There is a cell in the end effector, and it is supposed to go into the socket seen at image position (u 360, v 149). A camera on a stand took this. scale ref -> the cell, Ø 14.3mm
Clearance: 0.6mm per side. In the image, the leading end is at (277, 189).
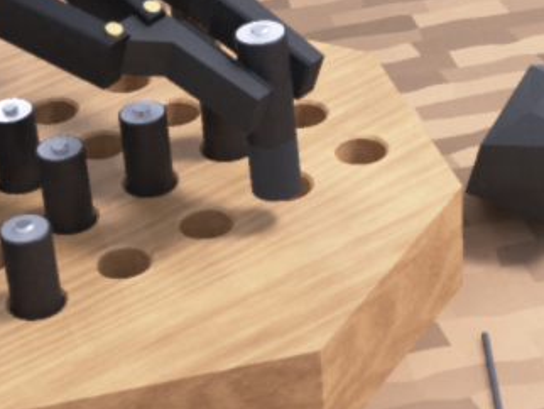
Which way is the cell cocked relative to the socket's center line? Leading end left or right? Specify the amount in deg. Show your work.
Leading end at (277, 189)
50 mm back along its center line: (260, 32)
If it were straight, that would be at (265, 33)
The difference has a component of 5.3 px left
At about 3.75 px/mm, that's 5.3 / 3.75 = 1.4 mm
Its top leans asin(1.4 / 50) = 2° that way, so its leading end points right
Answer: 2° right
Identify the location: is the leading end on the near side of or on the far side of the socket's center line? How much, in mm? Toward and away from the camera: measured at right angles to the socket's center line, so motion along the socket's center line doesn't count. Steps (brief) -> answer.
Leading end at (277, 189), socket at (360, 149)
Gap along the axis ≈ 10.4 mm
Pushed straight in, it lands at (279, 219)
Its miss has a component of 65.2 px to the near side
Scale that way ≈ 1.87 px/mm
Offset = 65.2 / 1.87 = 34.9 mm
Answer: 34.9 mm to the near side
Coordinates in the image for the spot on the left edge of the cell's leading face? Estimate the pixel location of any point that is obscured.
(251, 191)
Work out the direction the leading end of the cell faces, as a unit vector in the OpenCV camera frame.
[0.15, 0.85, 0.51]
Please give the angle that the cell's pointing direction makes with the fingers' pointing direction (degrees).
67
